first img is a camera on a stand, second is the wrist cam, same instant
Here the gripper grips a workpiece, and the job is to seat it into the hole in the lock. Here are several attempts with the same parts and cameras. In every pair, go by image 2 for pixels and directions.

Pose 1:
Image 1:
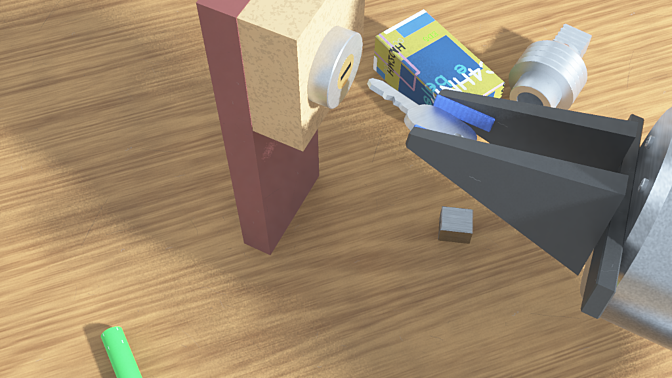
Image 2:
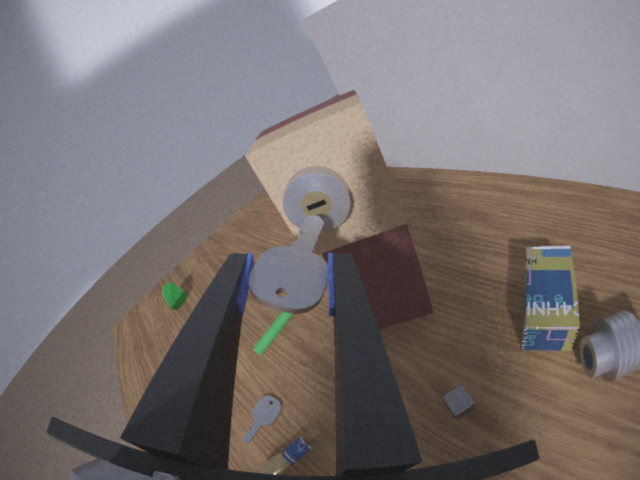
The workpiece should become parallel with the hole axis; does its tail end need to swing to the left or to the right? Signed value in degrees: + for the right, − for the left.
12.9
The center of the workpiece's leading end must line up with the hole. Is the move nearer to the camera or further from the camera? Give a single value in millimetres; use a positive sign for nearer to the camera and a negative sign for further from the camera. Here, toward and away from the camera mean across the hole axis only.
0.1
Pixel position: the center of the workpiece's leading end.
[315, 217]
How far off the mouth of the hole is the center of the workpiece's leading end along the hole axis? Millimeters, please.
10.5 mm

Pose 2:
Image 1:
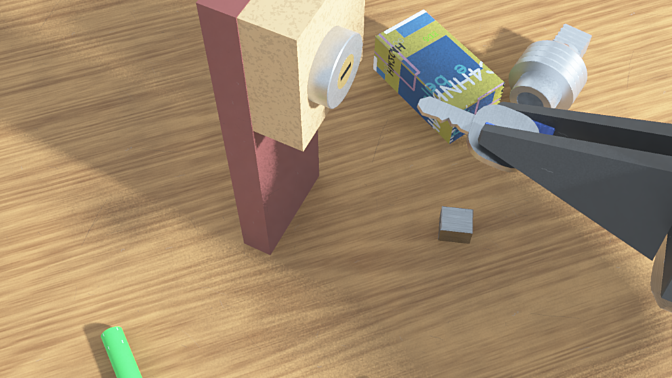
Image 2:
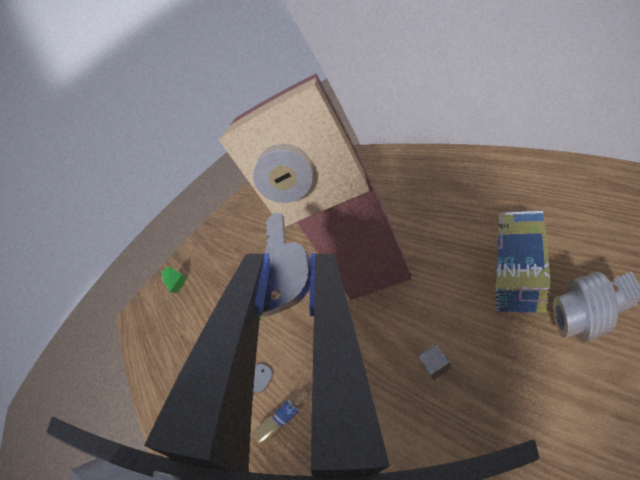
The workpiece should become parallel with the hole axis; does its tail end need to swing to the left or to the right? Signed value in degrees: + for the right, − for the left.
-8.7
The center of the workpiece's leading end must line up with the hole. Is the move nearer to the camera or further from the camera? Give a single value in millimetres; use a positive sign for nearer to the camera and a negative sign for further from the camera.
1.4
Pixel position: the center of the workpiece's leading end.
[274, 215]
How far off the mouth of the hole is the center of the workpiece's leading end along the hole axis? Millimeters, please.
31.6 mm

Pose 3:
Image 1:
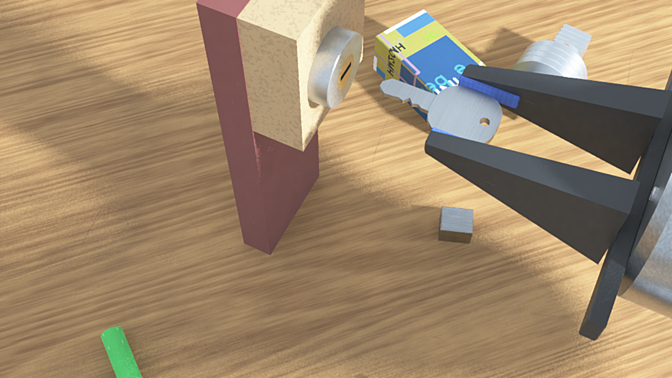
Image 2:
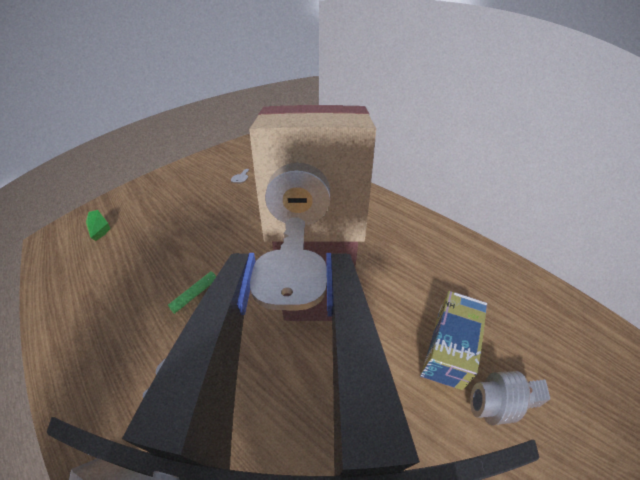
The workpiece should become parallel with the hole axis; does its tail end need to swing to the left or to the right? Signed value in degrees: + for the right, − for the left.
0.0
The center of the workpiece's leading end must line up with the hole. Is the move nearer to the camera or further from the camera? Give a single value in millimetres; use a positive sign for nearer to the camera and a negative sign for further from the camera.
0.0
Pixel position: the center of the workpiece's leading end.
[295, 219]
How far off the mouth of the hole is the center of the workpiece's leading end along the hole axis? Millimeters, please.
15.3 mm
